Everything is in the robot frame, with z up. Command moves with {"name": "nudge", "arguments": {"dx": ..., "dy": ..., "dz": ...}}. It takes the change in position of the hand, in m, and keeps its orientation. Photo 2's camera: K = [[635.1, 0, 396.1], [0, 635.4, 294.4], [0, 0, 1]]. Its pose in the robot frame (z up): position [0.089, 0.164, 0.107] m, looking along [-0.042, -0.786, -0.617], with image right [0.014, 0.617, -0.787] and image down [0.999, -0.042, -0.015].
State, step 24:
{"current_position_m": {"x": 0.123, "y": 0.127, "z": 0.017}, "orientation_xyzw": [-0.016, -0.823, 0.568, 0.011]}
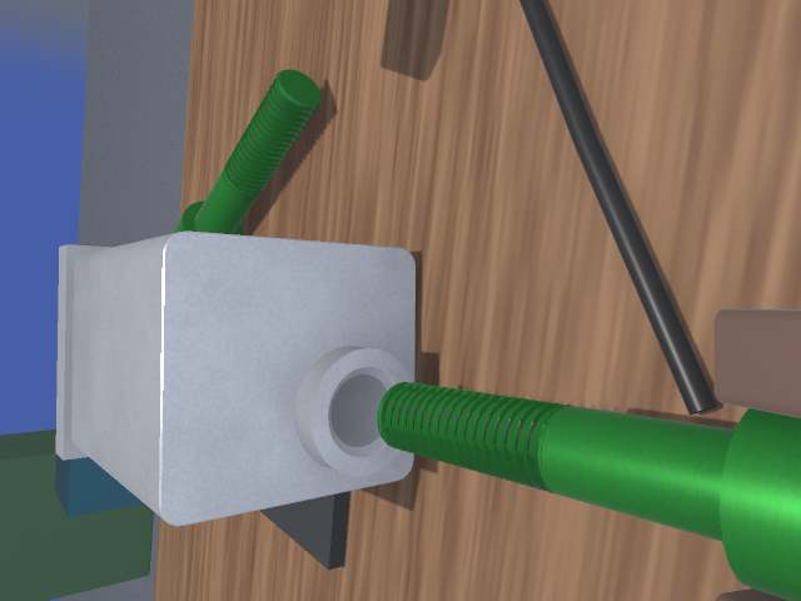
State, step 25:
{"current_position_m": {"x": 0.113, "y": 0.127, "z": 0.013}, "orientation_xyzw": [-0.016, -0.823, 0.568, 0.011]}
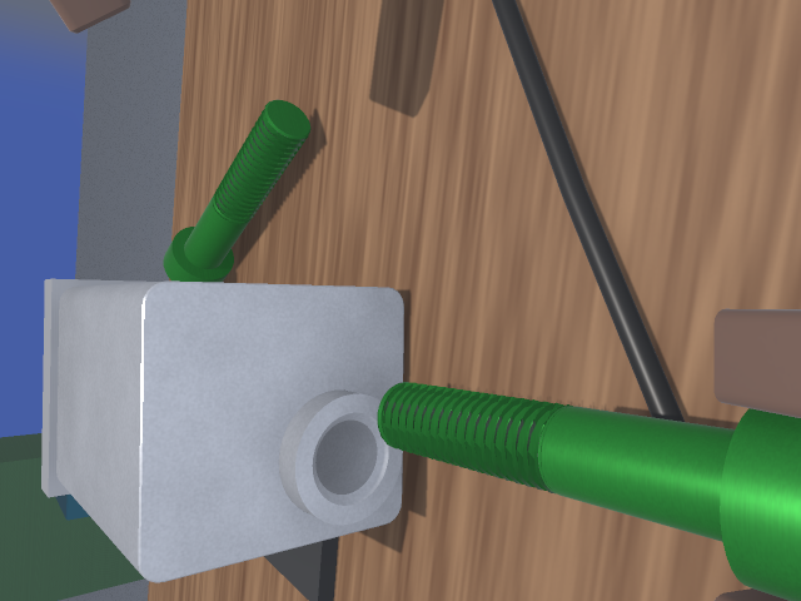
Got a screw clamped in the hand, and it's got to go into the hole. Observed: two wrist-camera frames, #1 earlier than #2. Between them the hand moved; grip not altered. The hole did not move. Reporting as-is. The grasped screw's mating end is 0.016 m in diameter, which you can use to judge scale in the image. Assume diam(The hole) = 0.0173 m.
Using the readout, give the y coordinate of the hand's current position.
0.127
